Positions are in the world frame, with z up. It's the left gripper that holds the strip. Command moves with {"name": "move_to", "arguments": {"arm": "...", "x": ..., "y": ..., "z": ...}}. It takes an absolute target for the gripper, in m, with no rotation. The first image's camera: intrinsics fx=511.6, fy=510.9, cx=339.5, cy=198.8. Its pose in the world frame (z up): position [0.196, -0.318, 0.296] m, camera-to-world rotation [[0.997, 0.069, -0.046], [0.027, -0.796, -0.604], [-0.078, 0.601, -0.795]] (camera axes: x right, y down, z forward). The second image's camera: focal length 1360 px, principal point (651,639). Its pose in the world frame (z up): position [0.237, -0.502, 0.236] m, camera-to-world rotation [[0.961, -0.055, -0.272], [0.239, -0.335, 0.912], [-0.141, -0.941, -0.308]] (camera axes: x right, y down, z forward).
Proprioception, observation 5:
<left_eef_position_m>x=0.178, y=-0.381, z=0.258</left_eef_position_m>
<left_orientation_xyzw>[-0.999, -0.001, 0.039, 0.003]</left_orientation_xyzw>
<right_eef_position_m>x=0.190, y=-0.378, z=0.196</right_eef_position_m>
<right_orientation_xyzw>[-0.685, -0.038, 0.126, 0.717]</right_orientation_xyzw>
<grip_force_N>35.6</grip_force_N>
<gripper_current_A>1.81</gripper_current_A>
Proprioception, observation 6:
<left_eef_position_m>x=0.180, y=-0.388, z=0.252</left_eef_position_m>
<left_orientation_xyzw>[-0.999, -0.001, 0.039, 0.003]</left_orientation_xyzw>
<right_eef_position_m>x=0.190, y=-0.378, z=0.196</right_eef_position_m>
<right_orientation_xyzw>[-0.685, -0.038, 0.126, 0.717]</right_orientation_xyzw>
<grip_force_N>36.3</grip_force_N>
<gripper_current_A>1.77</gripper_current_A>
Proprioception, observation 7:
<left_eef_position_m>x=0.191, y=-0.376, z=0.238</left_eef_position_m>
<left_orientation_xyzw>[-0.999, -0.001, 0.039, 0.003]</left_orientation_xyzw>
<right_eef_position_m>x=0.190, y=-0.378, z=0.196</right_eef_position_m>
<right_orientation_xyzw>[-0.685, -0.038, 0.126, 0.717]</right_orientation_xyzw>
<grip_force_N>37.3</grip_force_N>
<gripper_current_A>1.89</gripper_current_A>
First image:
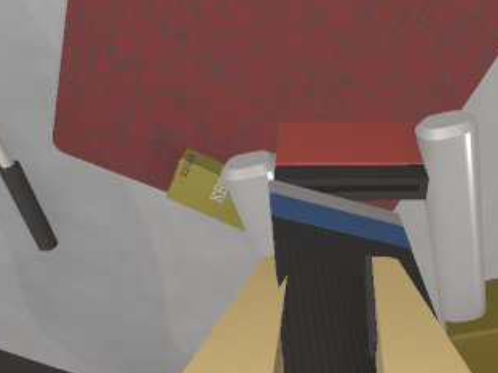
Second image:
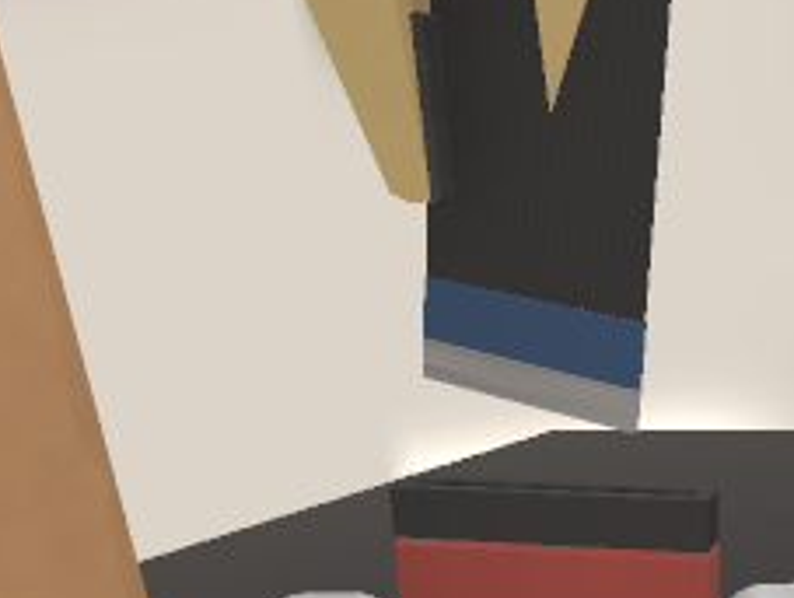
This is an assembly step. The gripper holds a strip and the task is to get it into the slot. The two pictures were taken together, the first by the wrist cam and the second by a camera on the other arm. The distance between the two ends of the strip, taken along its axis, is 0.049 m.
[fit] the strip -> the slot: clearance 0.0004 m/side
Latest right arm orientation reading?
[-0.685, -0.038, 0.126, 0.717]
